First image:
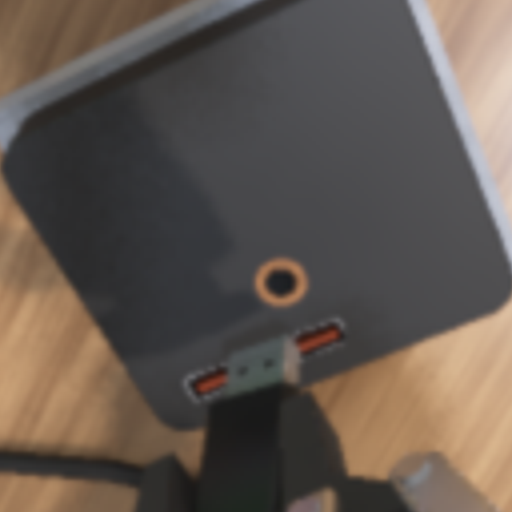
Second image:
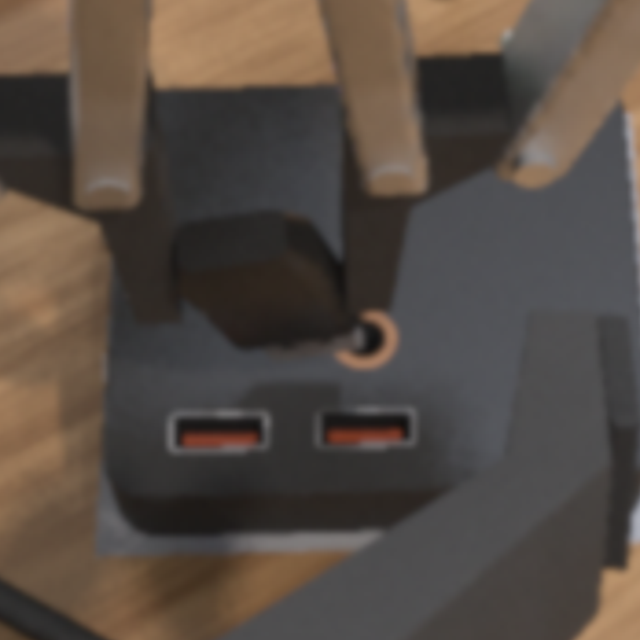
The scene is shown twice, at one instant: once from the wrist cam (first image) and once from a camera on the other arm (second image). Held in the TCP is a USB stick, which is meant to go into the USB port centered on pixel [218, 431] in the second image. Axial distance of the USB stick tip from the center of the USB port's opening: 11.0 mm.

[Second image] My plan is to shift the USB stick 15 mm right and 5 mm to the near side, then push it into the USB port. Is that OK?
No. That move goes the wrong way. Swing the USB stick's rear end 12° right and 11° to the far side, pivoting on its tip. Twist it 3° clockwise, as seen from its rear end. Shift the USB stick 15 mm left and 5 mm to the near side. Then slide it straight in.
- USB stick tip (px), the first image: (264, 351)
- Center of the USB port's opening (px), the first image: (218, 378)
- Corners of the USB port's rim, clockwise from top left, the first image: (184, 380), (242, 357), (253, 377), (196, 399)
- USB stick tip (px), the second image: (317, 339)
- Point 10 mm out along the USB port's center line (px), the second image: (211, 398)
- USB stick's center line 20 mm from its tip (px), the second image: (279, 296)
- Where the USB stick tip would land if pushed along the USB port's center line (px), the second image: (321, 378)
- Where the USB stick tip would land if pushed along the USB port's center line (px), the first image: (266, 320)
